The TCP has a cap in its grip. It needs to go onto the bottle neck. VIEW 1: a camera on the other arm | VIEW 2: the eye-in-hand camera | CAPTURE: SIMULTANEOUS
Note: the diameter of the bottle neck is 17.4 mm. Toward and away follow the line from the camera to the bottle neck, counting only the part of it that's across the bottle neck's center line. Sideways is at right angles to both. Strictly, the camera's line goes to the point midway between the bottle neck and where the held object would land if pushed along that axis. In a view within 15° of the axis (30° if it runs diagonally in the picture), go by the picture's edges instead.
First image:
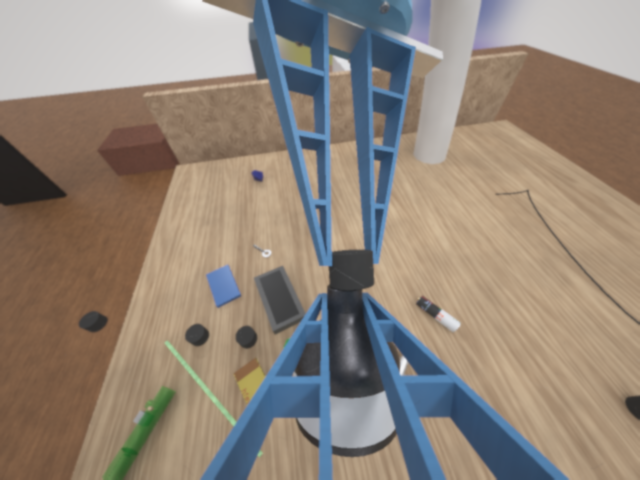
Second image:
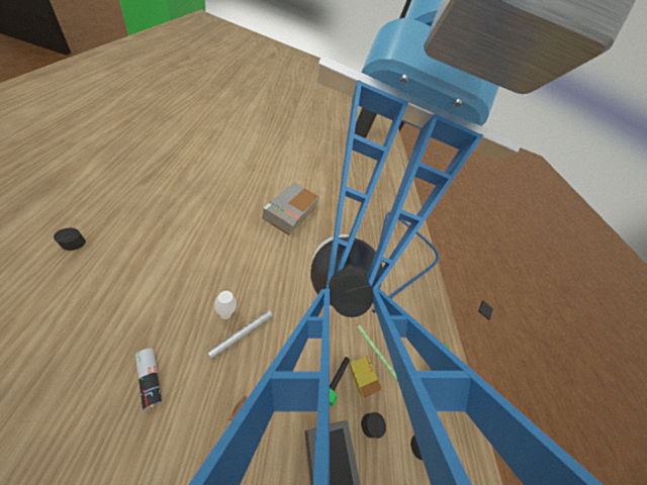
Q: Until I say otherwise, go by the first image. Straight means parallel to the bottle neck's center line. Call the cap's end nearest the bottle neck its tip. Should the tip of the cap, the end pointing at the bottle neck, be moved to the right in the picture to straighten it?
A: No
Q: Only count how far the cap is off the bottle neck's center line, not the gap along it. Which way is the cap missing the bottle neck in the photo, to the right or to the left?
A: It's missing it to the right.
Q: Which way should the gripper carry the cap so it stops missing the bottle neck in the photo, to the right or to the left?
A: It should carry it to the left.
